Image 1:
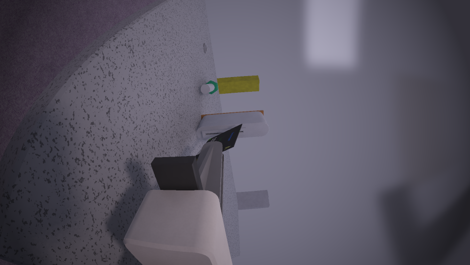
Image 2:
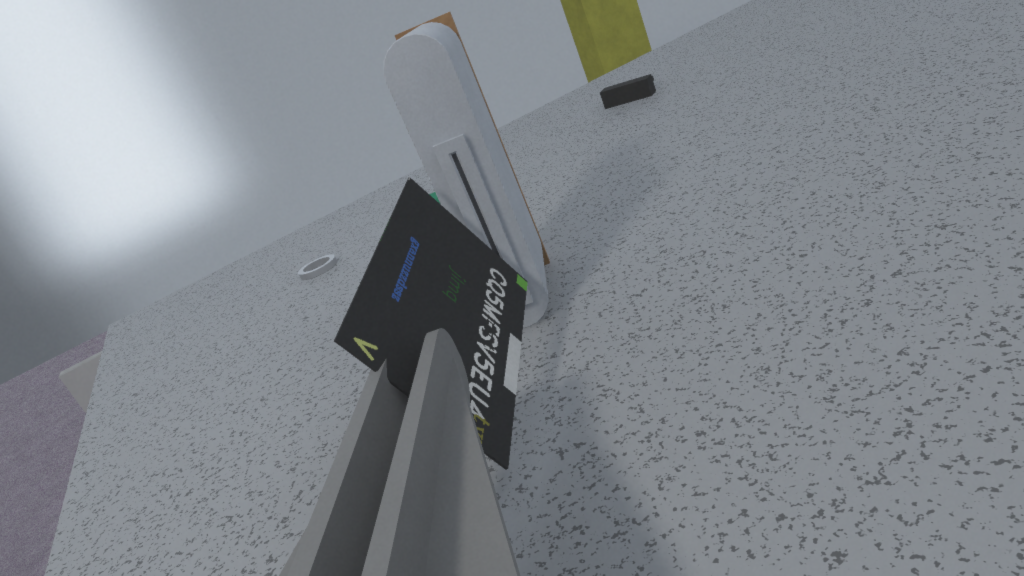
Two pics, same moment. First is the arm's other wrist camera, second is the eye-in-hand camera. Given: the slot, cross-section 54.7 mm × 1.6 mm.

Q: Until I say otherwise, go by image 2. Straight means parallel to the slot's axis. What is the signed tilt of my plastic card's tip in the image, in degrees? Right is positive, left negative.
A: 3°

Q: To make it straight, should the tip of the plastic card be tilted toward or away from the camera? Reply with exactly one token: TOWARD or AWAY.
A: AWAY

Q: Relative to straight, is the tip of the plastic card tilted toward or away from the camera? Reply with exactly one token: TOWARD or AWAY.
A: TOWARD

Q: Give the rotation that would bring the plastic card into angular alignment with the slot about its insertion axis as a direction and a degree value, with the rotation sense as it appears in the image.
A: clockwise 23 deg

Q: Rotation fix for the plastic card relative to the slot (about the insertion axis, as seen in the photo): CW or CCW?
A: CW

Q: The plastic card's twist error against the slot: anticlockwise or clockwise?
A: The twist error is anticlockwise.

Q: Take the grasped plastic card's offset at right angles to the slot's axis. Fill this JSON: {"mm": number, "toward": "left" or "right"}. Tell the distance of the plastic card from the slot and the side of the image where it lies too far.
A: {"mm": 4.9, "toward": "left"}

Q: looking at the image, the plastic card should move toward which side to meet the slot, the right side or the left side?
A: the right side

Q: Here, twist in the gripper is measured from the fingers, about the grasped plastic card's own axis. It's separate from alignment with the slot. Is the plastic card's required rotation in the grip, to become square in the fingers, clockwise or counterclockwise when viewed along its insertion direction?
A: Clockwise

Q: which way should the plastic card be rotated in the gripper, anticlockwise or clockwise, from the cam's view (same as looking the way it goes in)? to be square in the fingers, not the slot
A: clockwise
